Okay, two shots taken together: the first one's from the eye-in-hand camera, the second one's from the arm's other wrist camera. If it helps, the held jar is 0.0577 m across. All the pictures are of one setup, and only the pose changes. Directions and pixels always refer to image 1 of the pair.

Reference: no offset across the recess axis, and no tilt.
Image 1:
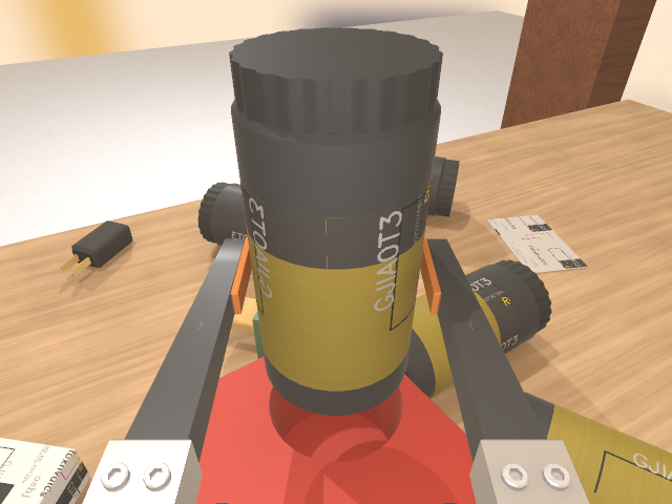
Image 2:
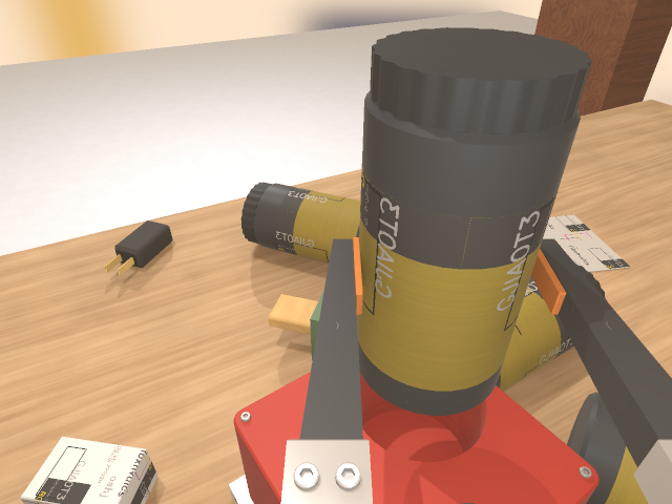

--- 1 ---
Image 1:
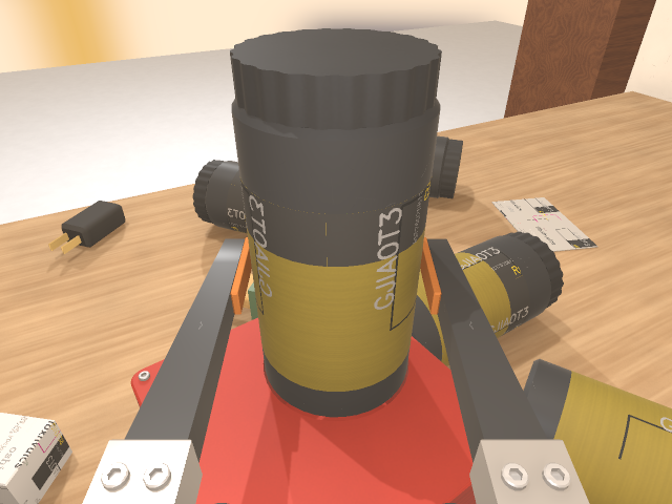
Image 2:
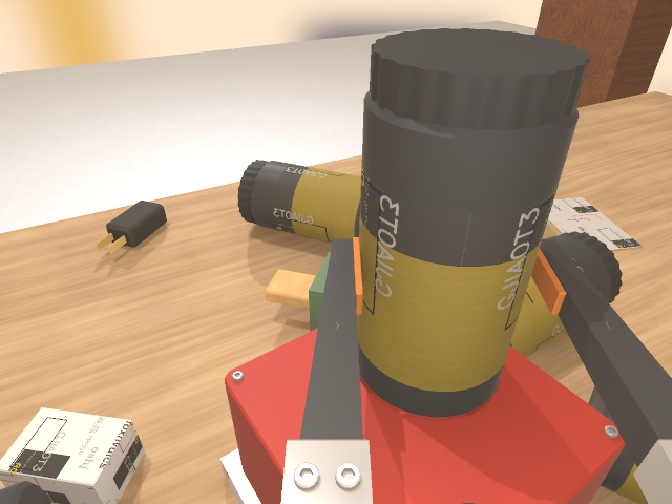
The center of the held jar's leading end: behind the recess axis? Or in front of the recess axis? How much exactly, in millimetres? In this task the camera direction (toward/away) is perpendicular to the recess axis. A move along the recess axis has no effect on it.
In front, 0.7 mm
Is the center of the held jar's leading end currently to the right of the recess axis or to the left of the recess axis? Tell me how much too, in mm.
0.0 mm
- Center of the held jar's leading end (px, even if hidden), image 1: [336, 359]
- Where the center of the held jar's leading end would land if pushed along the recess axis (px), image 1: [336, 359]

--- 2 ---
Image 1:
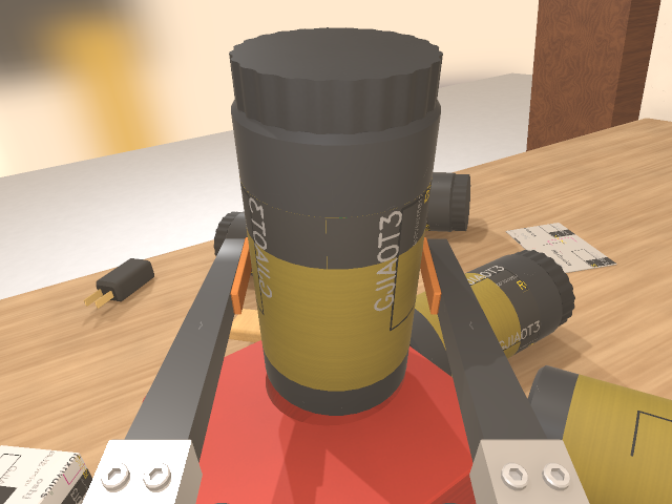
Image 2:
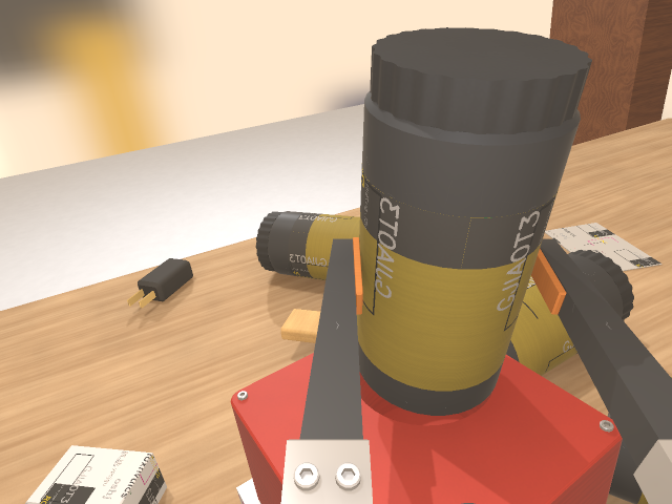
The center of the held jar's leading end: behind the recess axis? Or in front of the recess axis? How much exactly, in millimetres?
In front, 2.3 mm
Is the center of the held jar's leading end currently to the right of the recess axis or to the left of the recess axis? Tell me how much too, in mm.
Right, 1.1 mm
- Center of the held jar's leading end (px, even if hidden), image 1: [336, 357]
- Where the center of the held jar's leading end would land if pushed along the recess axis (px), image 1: [338, 373]

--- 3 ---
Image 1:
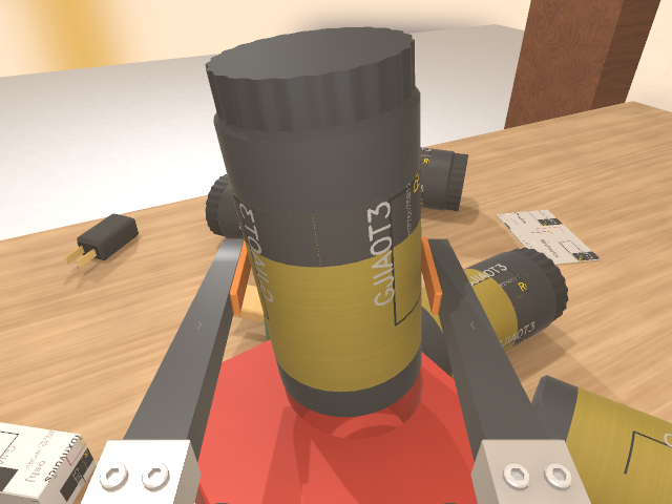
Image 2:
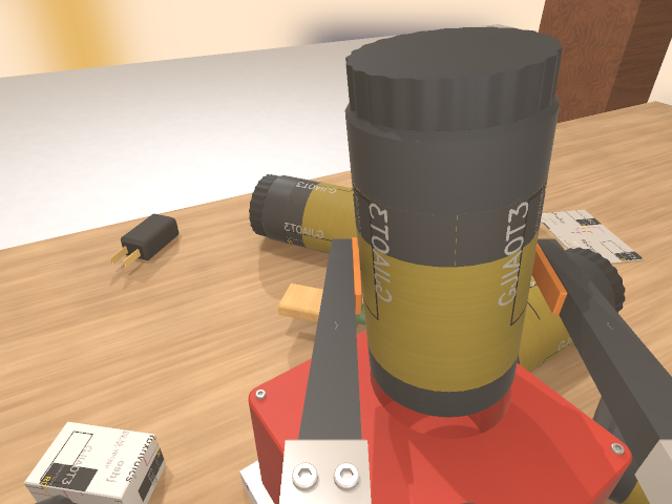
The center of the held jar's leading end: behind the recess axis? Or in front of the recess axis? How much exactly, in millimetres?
In front, 2.8 mm
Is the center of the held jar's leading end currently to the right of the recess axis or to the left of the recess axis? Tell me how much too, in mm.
Left, 1.7 mm
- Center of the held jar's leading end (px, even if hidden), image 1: [350, 359]
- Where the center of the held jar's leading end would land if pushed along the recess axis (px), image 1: [349, 381]
